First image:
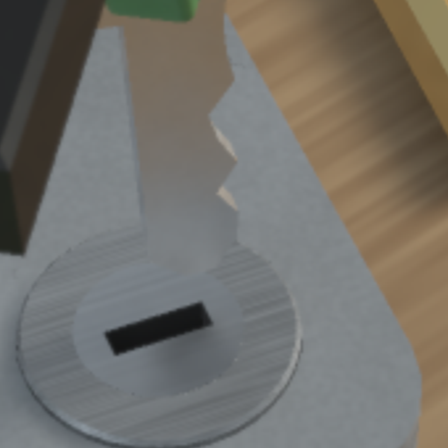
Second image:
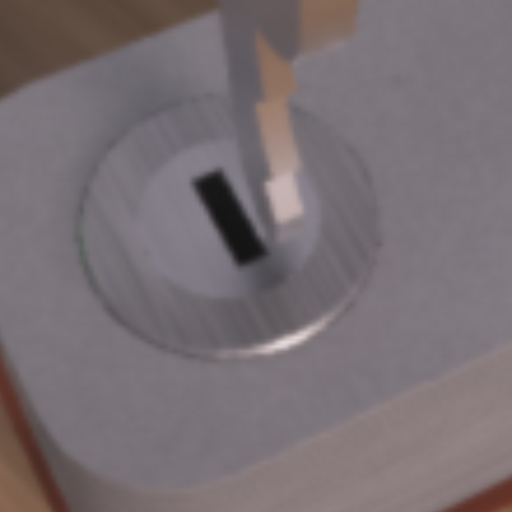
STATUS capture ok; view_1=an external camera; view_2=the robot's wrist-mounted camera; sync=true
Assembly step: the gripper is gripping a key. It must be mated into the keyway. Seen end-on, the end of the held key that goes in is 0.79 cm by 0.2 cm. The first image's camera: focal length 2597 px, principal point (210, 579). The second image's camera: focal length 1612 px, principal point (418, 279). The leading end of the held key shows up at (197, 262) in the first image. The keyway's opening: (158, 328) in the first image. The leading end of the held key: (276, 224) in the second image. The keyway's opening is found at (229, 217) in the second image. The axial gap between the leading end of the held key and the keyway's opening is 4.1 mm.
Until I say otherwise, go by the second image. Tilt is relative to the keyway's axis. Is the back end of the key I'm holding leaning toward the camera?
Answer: No.
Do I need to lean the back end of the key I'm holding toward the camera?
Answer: Yes.
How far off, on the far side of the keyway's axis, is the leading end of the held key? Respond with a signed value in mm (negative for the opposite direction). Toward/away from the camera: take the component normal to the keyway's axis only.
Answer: -3
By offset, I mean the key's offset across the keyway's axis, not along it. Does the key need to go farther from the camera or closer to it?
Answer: Farther from the camera, by 3 mm.
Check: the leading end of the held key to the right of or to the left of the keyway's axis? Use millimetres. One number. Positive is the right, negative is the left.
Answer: +3
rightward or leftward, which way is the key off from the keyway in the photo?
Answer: rightward
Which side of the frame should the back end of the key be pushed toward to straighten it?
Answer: Right
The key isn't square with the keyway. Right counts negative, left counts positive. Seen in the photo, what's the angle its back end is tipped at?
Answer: 2°
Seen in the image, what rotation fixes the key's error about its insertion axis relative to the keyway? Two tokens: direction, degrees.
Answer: anticlockwise 4
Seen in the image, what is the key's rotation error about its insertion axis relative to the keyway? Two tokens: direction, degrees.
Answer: clockwise 4
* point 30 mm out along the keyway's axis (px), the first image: (144, 62)
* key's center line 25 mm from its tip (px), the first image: (177, 47)
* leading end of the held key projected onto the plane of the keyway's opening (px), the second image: (277, 250)
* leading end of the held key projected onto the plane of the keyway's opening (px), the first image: (198, 295)
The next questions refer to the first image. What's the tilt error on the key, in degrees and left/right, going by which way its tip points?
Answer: 2° right
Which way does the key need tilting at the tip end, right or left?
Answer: Left
